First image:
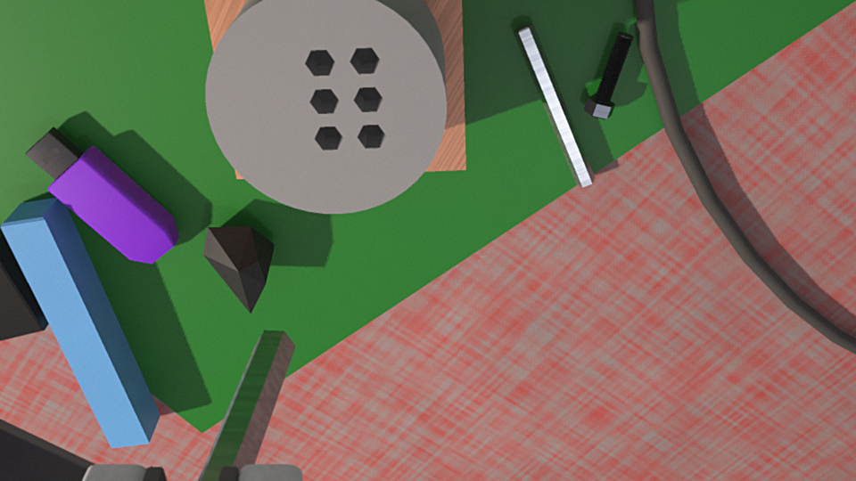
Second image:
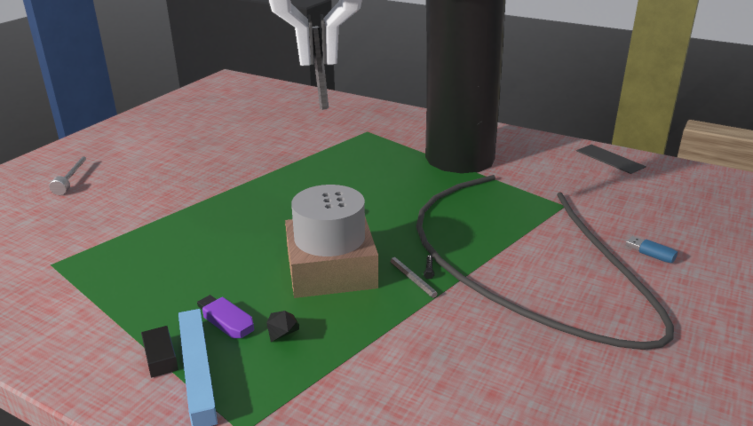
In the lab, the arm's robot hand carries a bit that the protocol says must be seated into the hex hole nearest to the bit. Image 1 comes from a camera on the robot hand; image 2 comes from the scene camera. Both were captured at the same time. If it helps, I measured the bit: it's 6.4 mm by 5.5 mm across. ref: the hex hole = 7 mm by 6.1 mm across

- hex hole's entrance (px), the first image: (328, 138)
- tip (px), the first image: (276, 343)
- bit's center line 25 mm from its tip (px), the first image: (233, 455)
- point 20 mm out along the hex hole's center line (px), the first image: (319, 176)
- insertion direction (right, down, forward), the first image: [0.00, -0.51, 0.86]
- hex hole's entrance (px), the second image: (328, 206)
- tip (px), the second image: (324, 108)
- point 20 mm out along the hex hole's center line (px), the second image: (327, 182)
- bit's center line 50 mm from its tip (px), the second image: (316, 37)
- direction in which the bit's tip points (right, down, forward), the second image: [0.07, 0.88, 0.46]
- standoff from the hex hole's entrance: 79 mm
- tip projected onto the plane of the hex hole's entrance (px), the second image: (329, 206)
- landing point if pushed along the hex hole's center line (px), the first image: (328, 138)

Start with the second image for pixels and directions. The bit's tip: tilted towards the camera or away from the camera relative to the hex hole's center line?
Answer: towards

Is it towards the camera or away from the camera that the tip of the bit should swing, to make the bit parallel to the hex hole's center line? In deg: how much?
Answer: away, 3°

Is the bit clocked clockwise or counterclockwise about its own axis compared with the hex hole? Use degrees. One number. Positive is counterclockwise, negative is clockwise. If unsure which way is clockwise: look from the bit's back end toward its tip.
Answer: -3

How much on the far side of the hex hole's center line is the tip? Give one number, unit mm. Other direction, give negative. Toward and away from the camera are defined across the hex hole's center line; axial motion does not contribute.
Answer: 0

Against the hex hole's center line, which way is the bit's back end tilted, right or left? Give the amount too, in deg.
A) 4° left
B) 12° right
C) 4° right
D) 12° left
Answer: A

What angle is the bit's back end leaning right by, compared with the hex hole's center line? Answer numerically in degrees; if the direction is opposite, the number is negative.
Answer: -4
